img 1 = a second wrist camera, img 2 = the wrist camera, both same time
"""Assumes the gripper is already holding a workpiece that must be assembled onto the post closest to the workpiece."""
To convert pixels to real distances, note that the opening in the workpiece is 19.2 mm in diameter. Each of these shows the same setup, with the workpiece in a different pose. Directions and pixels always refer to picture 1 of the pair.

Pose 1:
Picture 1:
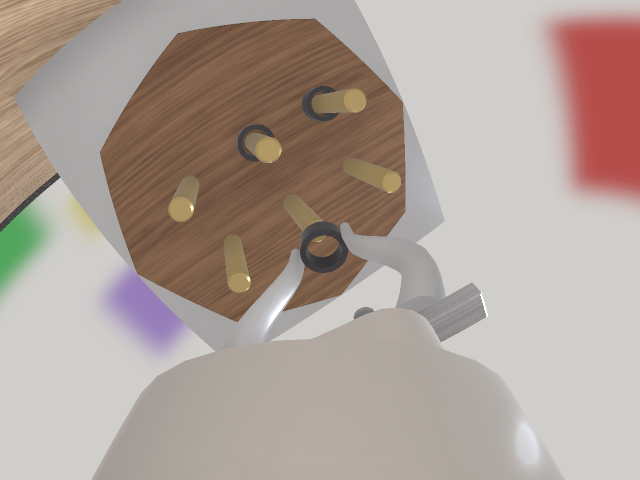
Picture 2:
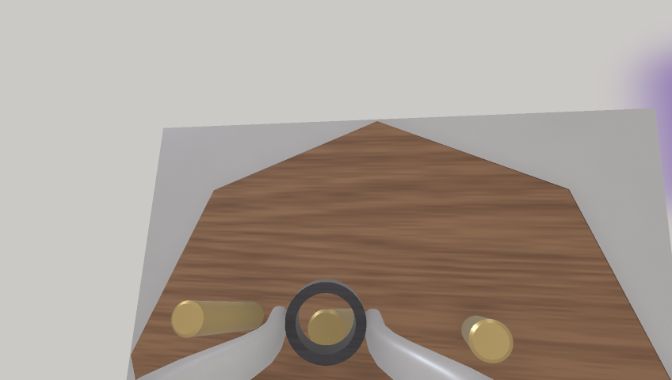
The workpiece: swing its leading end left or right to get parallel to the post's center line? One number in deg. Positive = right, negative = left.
-15

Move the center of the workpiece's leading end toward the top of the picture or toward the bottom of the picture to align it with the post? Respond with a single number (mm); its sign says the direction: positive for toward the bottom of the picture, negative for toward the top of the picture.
-4

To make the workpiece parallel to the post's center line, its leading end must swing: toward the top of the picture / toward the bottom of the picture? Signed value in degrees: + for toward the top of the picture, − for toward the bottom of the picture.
0

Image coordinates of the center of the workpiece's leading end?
[322, 242]

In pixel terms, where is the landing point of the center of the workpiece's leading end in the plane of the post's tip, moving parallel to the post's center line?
[319, 238]

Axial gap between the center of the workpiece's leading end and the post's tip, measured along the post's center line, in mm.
5 mm

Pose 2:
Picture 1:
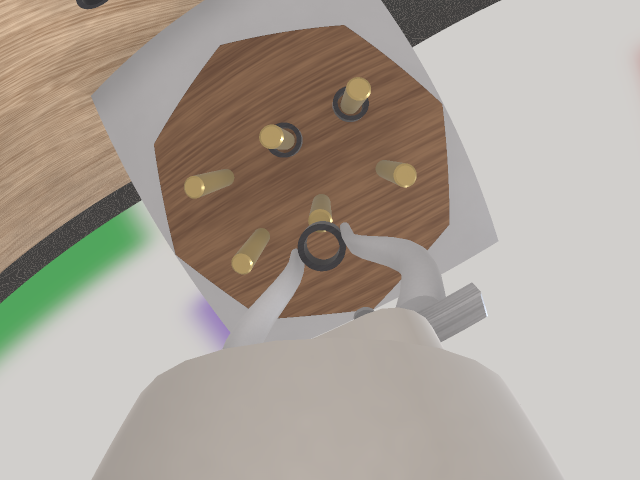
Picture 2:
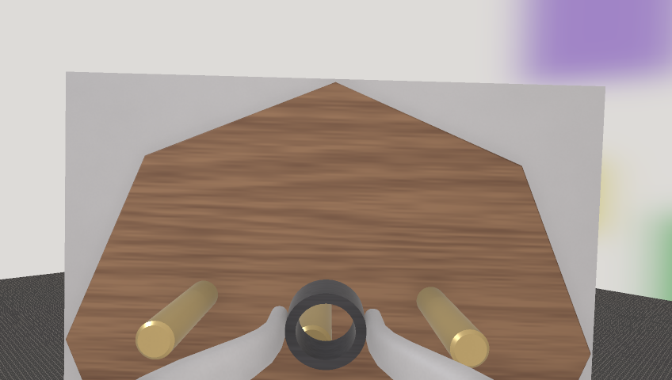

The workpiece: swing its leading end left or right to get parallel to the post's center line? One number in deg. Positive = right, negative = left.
-4

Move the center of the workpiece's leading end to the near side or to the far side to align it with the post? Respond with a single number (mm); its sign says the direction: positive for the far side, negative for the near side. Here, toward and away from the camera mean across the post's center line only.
-12

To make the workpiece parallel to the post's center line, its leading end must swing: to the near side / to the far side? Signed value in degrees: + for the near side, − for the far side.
6

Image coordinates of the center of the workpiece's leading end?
[323, 243]

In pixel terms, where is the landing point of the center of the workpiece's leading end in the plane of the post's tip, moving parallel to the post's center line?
[323, 242]

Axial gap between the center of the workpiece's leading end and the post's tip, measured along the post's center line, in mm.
2 mm

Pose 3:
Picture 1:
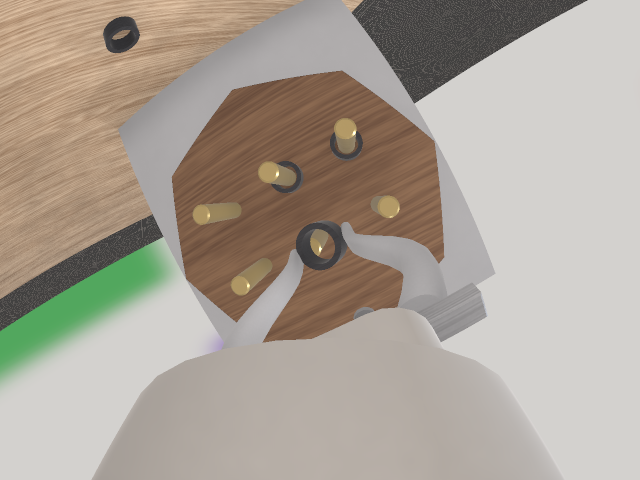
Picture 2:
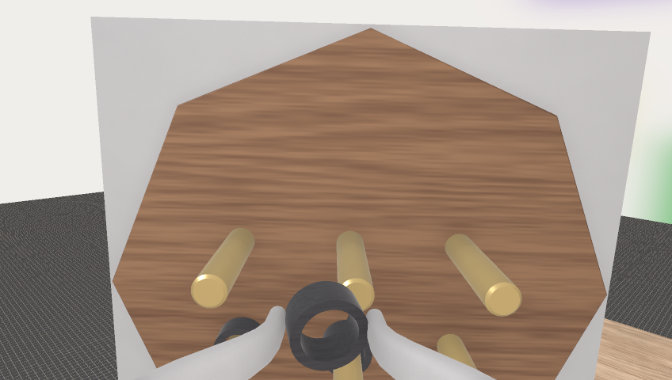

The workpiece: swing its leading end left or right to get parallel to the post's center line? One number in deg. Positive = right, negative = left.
-14

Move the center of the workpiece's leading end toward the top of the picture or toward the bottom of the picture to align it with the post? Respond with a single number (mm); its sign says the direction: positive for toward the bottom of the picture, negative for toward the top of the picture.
6

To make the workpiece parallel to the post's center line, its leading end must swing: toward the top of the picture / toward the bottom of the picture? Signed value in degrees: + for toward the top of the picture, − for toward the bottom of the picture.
-2

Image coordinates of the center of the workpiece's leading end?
[325, 242]

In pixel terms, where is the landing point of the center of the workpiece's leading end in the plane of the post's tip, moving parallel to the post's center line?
[327, 239]

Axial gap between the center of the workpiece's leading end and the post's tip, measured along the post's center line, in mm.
14 mm

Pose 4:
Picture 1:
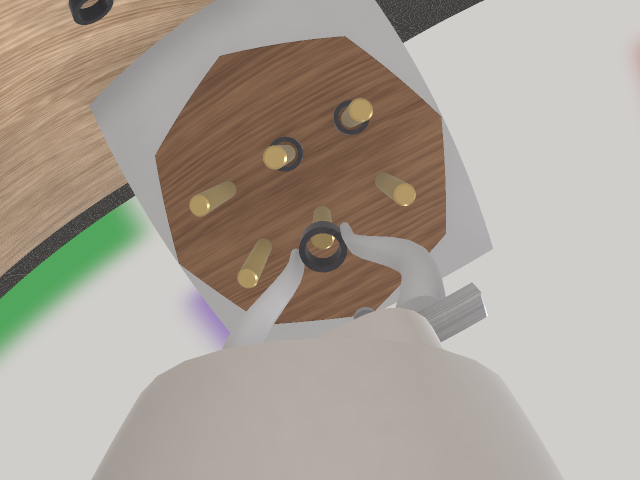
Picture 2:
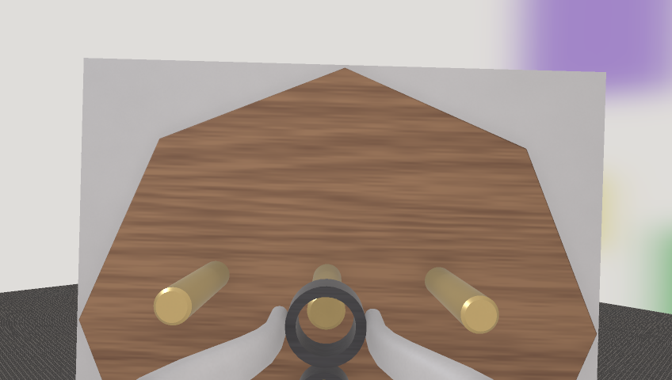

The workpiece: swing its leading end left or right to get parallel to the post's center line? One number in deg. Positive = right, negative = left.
0

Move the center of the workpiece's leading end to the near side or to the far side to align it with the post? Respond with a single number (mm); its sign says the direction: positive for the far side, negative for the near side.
0

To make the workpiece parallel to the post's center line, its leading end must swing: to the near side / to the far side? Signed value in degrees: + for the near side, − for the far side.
0

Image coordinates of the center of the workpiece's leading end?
[322, 242]

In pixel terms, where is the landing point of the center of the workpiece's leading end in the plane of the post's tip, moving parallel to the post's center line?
[322, 239]

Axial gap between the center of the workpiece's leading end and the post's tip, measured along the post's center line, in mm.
6 mm

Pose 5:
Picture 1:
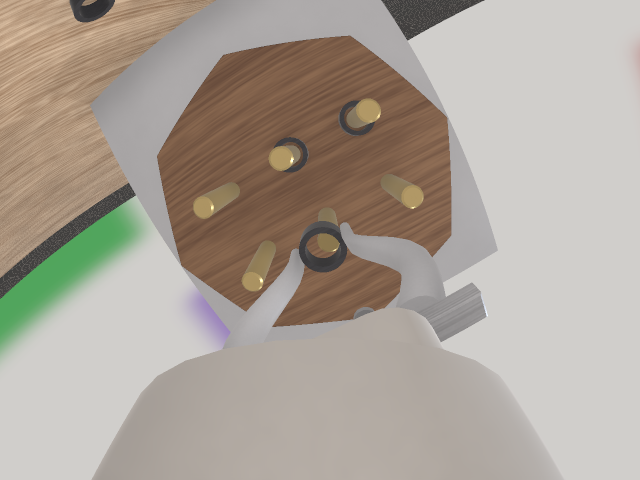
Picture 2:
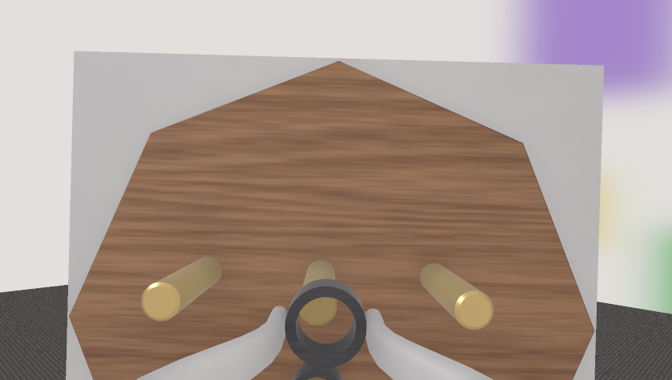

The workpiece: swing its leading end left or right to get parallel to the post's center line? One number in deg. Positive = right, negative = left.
0

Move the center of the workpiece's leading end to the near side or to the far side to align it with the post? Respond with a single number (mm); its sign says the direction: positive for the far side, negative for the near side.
1

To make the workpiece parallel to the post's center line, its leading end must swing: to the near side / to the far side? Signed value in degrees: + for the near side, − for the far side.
0

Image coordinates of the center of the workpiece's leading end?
[322, 242]

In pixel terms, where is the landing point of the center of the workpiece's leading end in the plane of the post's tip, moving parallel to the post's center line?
[322, 241]

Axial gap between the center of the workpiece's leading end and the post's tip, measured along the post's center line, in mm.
3 mm
